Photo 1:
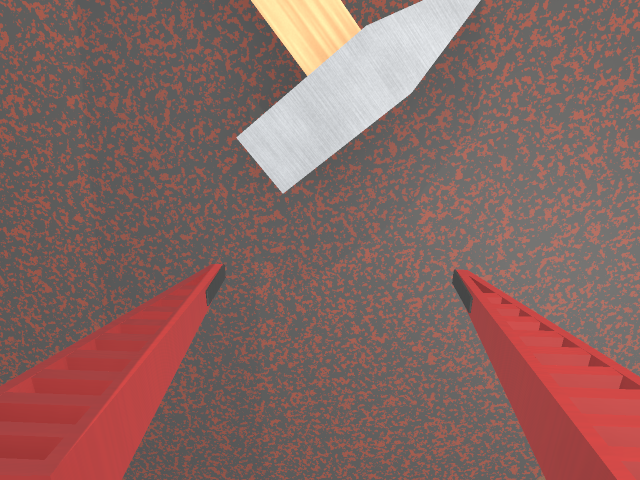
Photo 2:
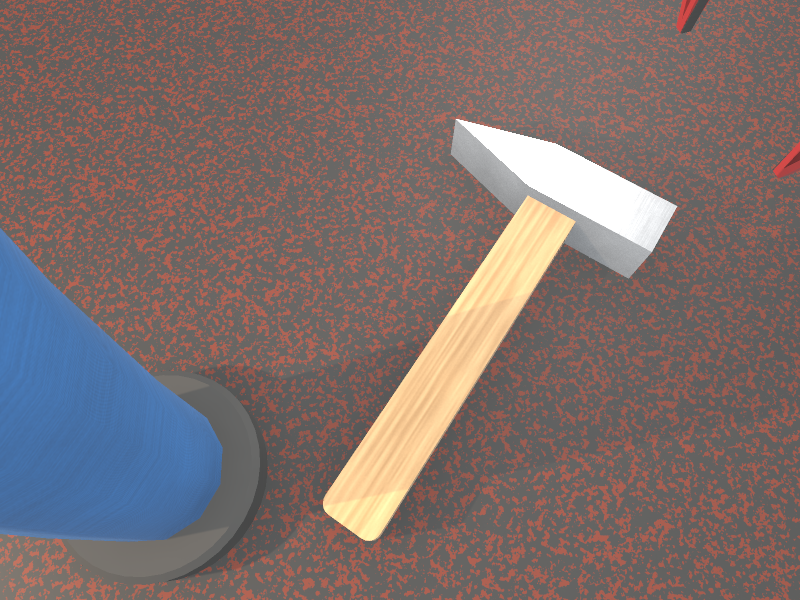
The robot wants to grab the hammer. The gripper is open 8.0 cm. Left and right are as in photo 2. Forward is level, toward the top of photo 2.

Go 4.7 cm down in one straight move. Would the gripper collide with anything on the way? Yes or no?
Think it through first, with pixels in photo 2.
Path of the gripper's tip: (729, 96) to (682, 159)
Height above the table: 7.6 cm to 3.0 cm
Nothing is in the way.
Answer: No
